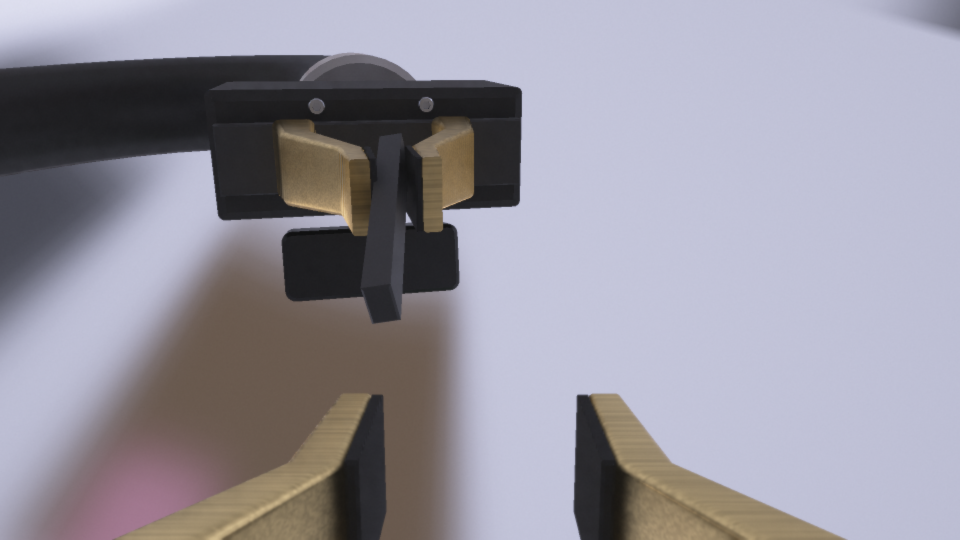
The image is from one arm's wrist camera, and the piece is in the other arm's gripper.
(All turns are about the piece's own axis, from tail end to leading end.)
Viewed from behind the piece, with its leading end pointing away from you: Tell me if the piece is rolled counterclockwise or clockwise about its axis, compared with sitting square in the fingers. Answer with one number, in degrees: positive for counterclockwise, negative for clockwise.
-12.5
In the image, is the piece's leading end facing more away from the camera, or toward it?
toward
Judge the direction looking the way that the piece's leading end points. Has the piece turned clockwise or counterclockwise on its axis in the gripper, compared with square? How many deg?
clockwise, 12.5°
